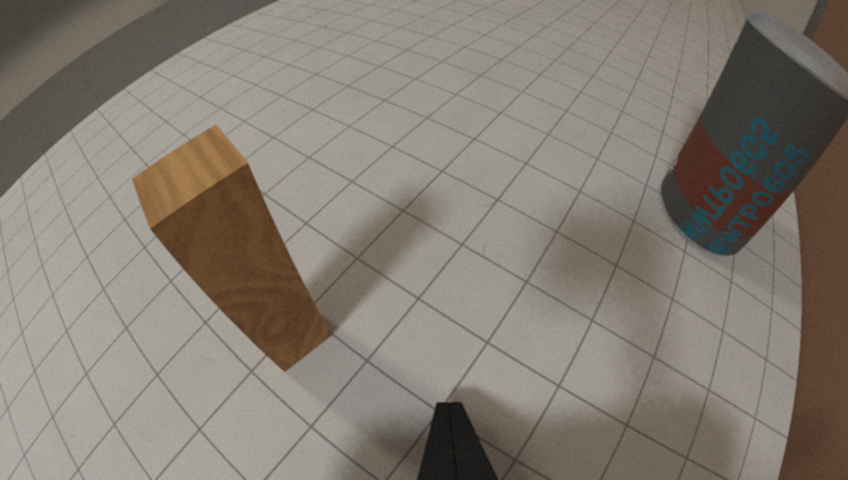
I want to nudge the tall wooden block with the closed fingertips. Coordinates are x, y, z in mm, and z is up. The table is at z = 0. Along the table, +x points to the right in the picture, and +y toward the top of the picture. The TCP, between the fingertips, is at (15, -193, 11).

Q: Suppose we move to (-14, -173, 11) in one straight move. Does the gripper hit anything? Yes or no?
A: No

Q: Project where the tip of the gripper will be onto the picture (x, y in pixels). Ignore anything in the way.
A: (368, 355)

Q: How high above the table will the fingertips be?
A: 11 mm

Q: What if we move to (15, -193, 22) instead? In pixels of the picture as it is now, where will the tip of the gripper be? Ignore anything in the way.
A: (450, 402)
